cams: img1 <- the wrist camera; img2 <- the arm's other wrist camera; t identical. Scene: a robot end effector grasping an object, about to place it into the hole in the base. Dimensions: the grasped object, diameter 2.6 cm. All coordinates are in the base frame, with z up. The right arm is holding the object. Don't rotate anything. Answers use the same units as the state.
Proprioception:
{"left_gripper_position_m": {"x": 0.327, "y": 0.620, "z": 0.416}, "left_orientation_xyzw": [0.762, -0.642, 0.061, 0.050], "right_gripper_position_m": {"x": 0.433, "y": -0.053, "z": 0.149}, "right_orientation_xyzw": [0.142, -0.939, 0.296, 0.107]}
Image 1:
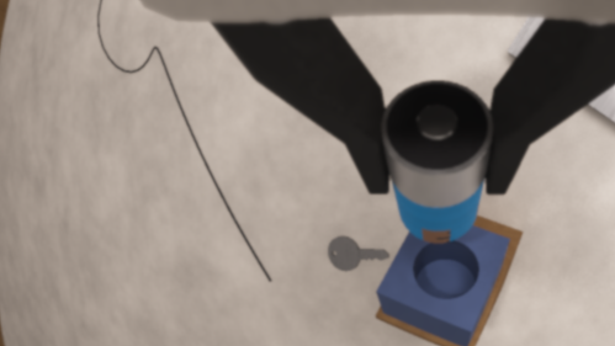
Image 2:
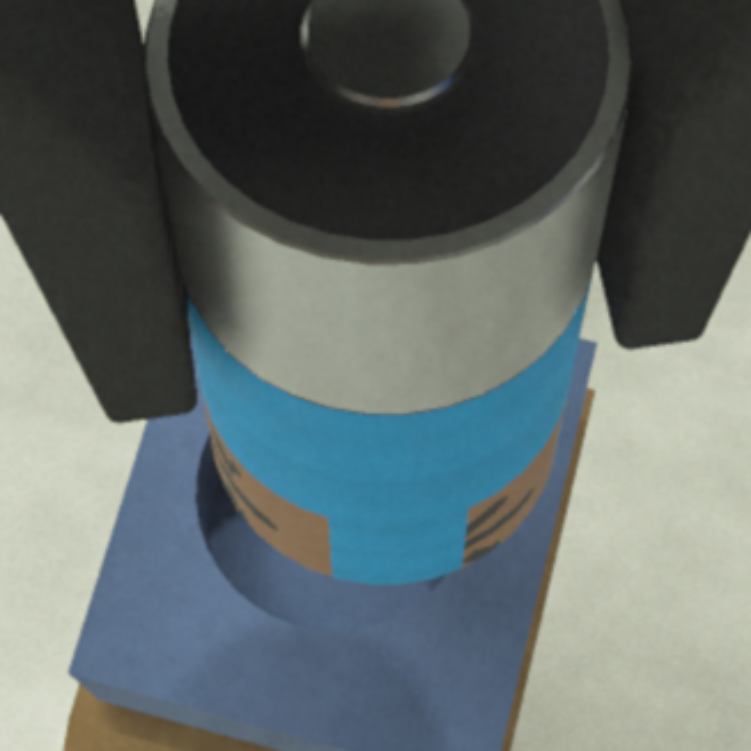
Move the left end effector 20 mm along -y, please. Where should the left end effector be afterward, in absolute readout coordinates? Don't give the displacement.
{"x": 0.327, "y": 0.600, "z": 0.416}
